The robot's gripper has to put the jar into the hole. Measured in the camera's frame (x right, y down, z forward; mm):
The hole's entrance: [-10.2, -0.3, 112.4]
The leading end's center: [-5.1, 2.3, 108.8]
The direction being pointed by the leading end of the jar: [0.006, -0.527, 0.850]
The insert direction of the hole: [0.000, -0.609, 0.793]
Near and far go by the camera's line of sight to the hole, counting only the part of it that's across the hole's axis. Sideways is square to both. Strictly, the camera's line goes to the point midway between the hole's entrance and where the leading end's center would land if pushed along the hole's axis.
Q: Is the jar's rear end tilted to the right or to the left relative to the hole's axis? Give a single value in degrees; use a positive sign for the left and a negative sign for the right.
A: 1

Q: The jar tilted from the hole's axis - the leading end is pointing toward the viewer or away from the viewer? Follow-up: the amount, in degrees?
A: 6° away

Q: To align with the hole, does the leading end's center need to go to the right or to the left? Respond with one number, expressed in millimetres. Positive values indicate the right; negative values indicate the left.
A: -5.1

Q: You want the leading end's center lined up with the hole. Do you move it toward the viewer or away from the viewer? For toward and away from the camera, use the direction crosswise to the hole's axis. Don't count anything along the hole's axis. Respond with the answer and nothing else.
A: away
